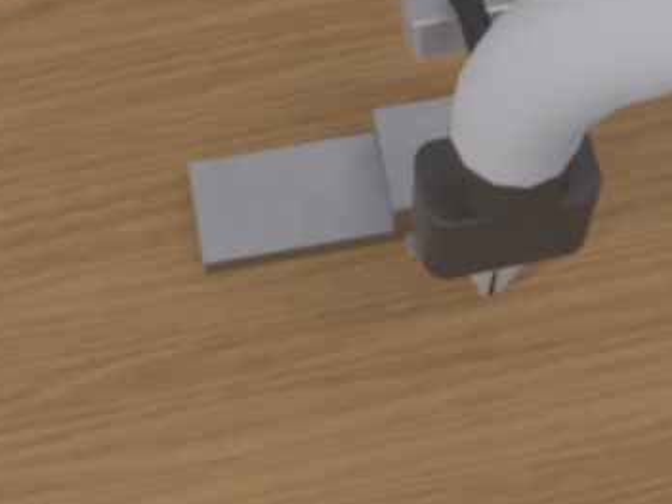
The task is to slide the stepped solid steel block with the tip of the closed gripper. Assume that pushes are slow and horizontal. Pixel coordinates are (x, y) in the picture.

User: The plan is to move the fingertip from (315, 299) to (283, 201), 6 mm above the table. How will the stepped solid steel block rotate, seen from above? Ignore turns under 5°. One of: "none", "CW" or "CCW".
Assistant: CW
